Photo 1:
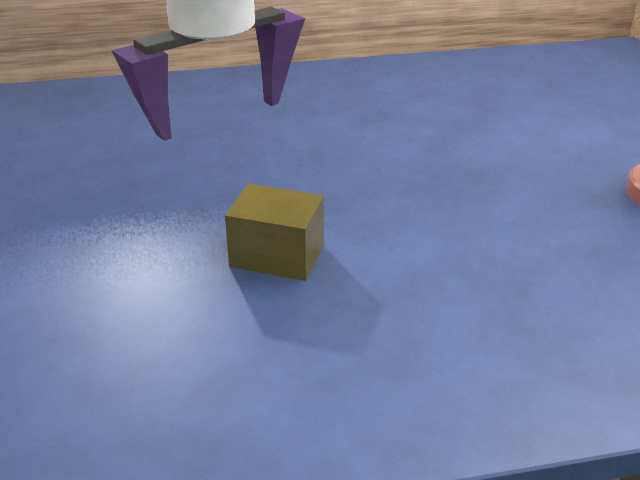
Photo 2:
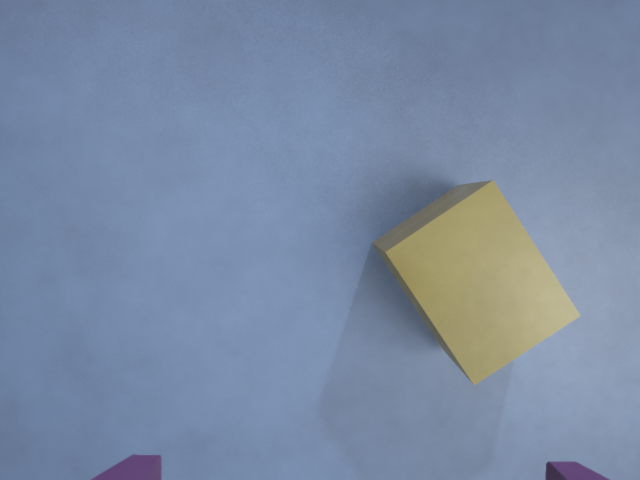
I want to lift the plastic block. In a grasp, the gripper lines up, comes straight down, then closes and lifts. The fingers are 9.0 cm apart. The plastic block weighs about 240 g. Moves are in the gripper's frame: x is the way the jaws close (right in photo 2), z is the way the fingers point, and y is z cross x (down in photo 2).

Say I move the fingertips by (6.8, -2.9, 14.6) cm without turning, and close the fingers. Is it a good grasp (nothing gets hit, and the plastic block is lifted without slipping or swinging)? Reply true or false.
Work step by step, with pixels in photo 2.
Open fingertips: (379, 274) and (551, 277)
Their height above the table: 3.0 cm
Way in: clear.
The fingers overlap it by 2.8 cm from their tips.
Width at the pads: 7.2 cm
Once gripped, the pads press on it about 20° from head-on.
Weight: about 240 g
Center of mass: (465, 275), 0.3 cm horizontally from the middle of where it's gripped
The pads can hold that.
Answer: true

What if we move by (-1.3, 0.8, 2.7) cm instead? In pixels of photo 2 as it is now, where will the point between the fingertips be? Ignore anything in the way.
(301, 454)

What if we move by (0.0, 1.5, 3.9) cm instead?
(343, 458)
